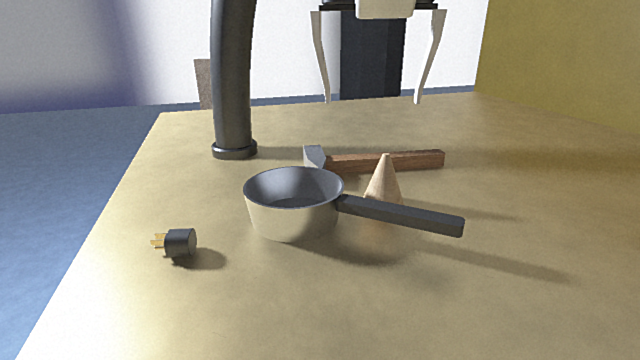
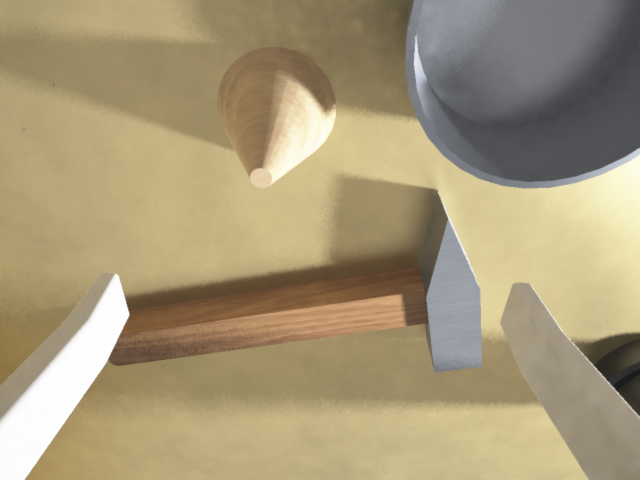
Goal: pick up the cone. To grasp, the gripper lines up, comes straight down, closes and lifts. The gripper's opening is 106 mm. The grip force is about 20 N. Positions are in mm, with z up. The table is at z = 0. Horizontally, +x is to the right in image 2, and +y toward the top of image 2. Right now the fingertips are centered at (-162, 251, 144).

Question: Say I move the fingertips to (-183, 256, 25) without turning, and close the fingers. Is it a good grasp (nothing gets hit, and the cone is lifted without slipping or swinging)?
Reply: Yes.

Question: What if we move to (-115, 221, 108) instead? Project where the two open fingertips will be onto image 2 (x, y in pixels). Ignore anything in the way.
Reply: (299, 294) and (582, 300)

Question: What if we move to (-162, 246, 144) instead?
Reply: (128, 309) and (501, 318)

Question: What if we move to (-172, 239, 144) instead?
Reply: (99, 327) and (461, 335)

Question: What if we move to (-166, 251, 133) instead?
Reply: (121, 271) and (481, 280)

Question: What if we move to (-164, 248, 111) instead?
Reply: (152, 238) and (468, 245)

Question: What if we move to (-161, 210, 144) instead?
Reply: (154, 391) and (478, 398)
